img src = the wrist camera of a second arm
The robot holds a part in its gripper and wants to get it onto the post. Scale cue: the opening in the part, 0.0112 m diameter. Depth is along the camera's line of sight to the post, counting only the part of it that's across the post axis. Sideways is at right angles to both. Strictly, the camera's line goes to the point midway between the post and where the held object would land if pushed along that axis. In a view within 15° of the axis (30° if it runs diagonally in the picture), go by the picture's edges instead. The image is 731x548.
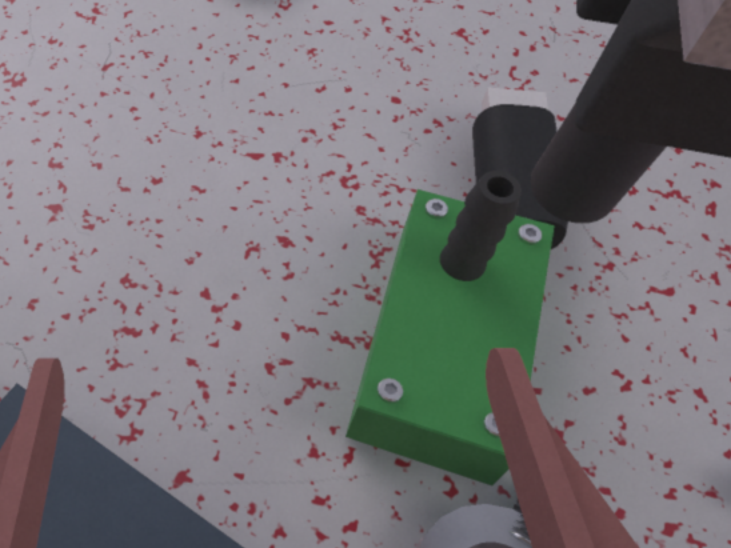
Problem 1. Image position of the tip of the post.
x=500, y=186
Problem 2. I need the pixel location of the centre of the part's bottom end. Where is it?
x=572, y=187
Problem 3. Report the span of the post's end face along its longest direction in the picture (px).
43 px
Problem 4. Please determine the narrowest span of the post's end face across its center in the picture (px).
31 px
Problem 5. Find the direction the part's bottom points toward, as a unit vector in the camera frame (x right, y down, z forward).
[0.01, 0.45, 0.89]
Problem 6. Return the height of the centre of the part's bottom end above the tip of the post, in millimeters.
19.4 mm
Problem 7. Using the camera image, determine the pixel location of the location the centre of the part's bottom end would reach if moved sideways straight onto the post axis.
x=533, y=120
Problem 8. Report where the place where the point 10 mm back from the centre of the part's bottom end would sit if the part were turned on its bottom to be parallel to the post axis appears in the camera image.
x=597, y=149
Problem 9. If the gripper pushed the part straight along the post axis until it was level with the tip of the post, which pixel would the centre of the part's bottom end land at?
x=533, y=250
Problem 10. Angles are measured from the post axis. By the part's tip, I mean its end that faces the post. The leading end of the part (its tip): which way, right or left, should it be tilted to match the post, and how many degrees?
Right, 3°
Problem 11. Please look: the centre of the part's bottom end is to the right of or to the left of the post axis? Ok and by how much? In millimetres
Right, 11.4 mm
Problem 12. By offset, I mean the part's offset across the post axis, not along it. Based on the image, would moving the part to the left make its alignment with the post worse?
No
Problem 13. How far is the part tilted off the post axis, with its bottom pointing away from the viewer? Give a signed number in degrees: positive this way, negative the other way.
5
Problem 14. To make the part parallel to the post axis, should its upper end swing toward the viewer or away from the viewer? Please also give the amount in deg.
Away, 5°
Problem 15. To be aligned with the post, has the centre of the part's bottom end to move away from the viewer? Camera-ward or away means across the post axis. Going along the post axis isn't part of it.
Yes
